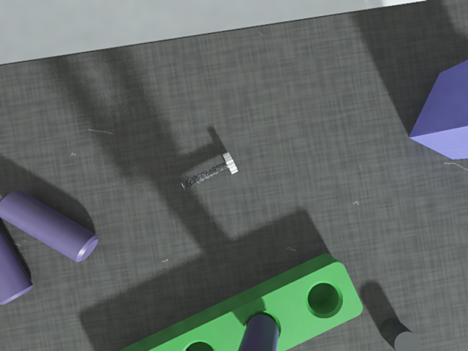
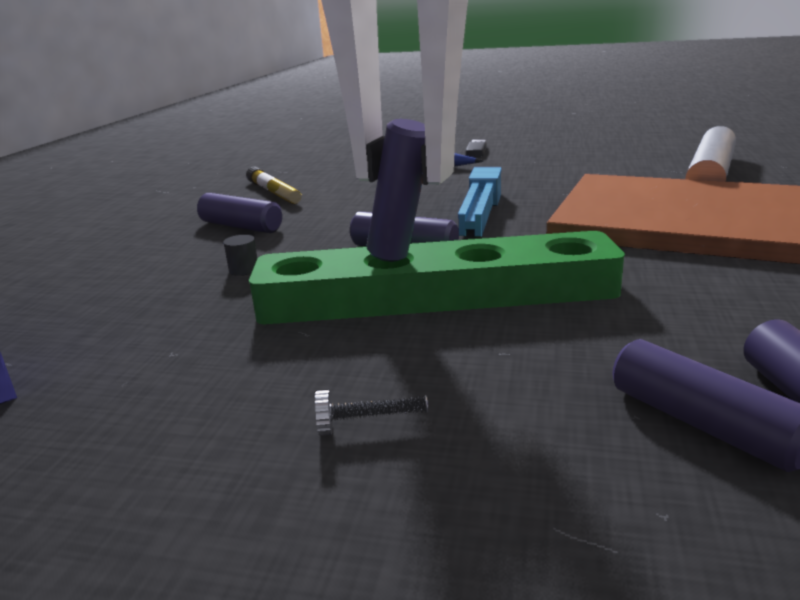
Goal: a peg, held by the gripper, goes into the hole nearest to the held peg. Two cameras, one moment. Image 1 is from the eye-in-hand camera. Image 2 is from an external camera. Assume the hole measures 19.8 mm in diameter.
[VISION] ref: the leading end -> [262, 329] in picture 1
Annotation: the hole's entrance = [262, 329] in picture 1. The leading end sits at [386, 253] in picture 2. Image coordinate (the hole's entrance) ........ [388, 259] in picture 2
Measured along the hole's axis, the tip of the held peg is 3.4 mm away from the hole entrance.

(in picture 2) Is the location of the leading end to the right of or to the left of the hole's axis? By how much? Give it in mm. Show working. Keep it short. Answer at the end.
Leading end at [386, 253], hole at [388, 259]
Gap along the axis ≈ 3.4 mm
Pushed straight in, it lands at [387, 260]
Its miss has a component of 1.9 px to the left
Scale that way ≈ 2.16 px/mm
Offset = 1.9 / 2.16 = 0.9 mm
Answer: 0.9 mm left

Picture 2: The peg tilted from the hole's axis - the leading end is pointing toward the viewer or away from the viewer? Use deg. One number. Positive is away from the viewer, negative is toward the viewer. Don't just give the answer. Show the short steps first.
If it were straight, the peg would be seen about 69° from end-on
It's seen about 63° from end-on
Its rear end leans 69 - 63 = 6° toward the viewer, so its leading end points away from the viewer
Answer: 6

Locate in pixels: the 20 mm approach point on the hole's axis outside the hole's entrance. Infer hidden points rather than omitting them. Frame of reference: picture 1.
[266, 349]

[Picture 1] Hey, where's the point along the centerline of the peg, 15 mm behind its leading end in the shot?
[259, 343]

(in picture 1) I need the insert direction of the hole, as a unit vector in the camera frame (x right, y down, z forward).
[-0.02, 0.00, 1.00]

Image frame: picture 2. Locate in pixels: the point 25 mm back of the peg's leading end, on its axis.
[395, 203]

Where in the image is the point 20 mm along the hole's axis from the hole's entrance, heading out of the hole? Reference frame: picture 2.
[385, 217]

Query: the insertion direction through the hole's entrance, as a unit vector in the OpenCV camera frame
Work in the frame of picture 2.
[0.06, 0.90, 0.43]

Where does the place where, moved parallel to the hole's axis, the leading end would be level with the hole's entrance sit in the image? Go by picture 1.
[262, 326]
